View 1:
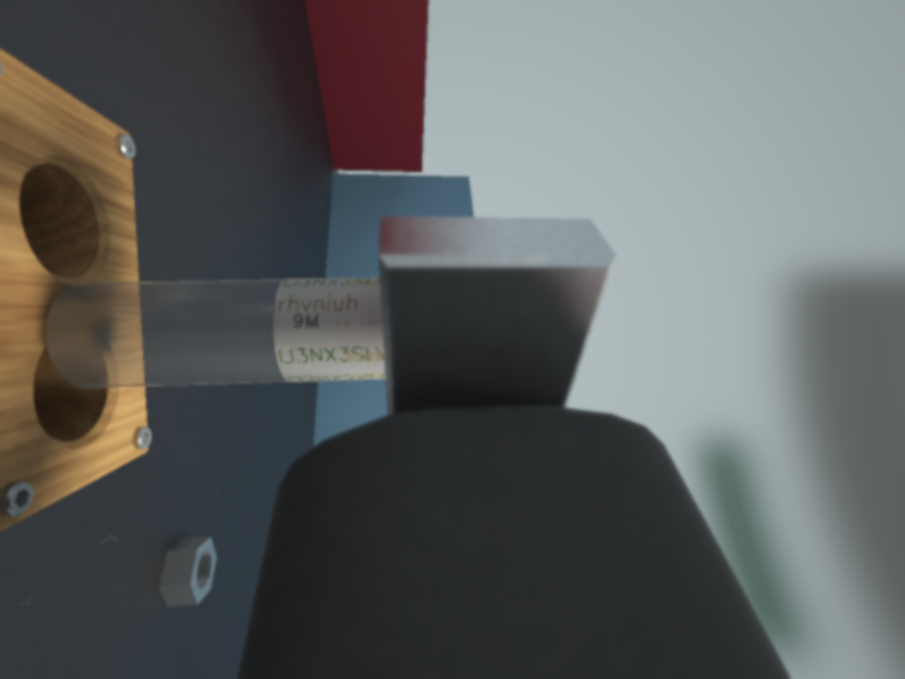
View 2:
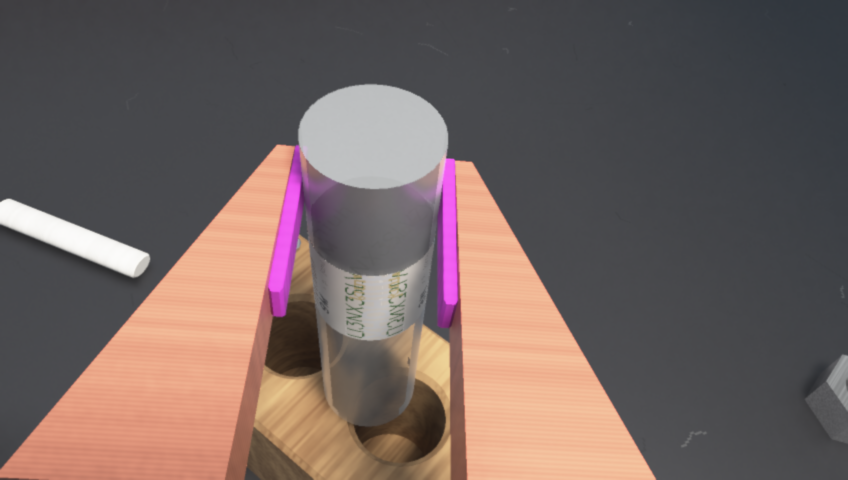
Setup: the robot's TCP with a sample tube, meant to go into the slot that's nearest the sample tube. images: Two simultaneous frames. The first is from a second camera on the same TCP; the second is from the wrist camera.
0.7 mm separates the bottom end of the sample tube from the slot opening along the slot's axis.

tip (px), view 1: (84, 335)
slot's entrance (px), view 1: (81, 386)
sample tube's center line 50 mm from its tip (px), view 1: (316, 329)
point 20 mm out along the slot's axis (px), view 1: (179, 383)
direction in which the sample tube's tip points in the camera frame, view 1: [-1.00, 0.03, -0.07]
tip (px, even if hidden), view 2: (369, 385)
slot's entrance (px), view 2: (400, 414)
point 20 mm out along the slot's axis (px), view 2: (407, 376)
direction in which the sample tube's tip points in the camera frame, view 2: [-0.07, 0.61, 0.79]
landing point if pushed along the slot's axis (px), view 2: (369, 386)
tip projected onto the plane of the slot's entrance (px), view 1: (80, 335)
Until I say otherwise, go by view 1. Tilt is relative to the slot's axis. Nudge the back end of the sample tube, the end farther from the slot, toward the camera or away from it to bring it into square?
Away from it
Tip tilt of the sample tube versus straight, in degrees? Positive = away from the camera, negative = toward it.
+3°
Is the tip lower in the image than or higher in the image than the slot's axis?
higher
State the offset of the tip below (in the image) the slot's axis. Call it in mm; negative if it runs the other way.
-11.0
